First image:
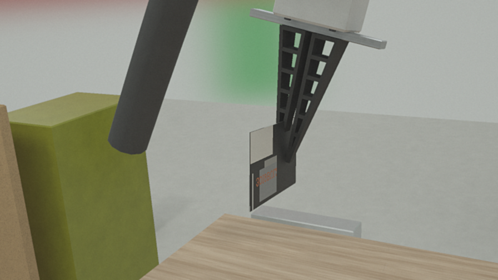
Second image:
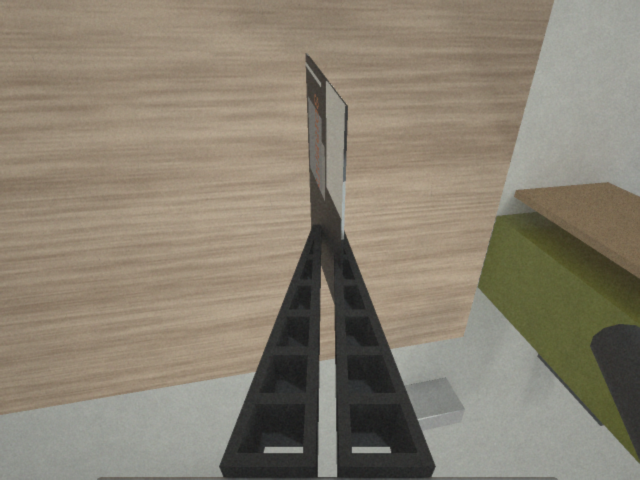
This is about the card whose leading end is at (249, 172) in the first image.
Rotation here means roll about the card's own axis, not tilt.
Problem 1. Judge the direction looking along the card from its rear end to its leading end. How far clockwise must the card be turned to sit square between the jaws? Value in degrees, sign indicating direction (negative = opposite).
-14
